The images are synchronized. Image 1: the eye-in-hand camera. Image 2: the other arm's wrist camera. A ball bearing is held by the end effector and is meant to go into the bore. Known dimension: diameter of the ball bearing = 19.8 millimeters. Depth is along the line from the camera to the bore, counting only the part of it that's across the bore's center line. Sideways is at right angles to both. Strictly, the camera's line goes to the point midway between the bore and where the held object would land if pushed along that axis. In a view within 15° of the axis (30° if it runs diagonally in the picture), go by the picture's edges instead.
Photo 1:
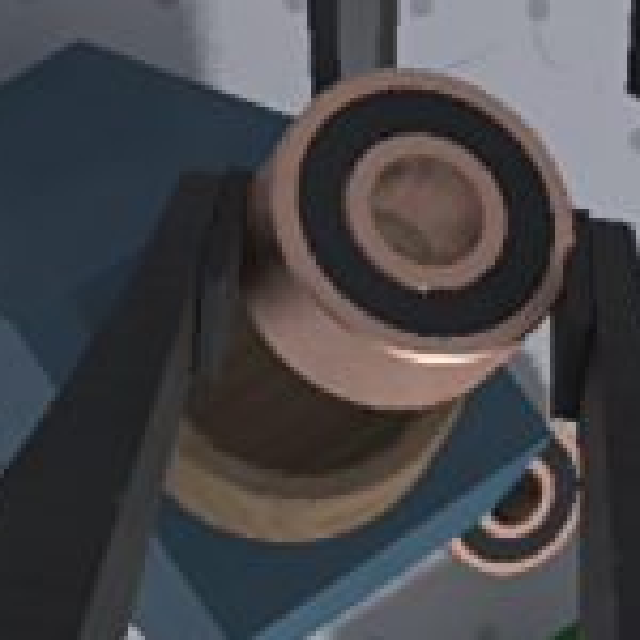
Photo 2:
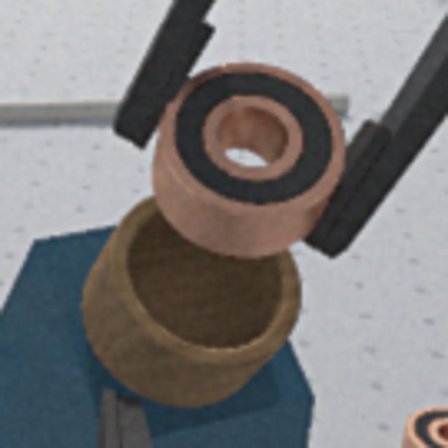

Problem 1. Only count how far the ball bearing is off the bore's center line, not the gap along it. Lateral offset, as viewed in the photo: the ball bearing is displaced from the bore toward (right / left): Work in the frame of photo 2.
Left
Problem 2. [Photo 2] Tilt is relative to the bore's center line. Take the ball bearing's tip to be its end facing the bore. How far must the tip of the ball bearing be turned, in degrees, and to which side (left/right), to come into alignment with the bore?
9 degrees, left
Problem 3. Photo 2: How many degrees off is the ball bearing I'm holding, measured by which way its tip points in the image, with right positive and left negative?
9°
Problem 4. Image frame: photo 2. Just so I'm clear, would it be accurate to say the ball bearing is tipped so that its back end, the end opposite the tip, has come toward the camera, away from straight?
Yes
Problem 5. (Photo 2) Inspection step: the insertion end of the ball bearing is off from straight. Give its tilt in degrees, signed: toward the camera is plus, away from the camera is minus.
-8°
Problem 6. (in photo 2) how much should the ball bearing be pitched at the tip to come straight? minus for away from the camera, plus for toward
+8°
